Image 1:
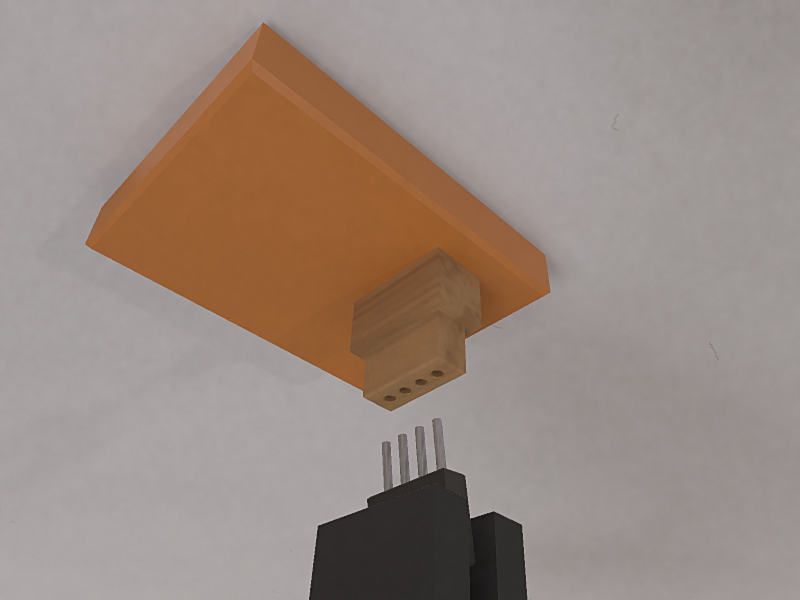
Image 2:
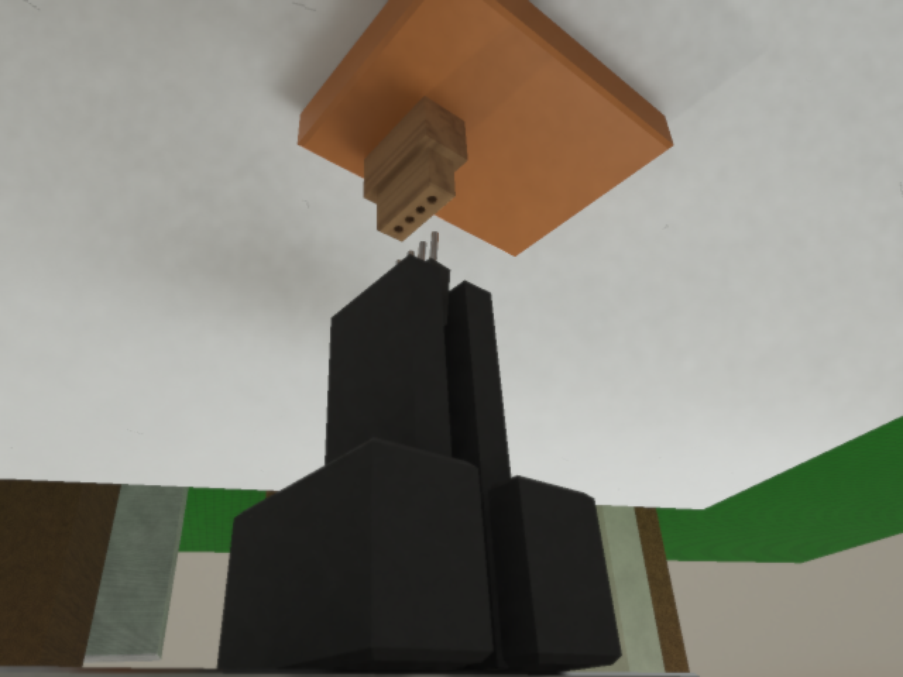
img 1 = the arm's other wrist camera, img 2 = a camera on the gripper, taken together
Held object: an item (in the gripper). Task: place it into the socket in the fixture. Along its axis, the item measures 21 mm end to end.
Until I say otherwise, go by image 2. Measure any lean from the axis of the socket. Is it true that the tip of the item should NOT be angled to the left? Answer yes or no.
no
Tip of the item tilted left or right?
Right
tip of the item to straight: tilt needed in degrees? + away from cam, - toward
-4°
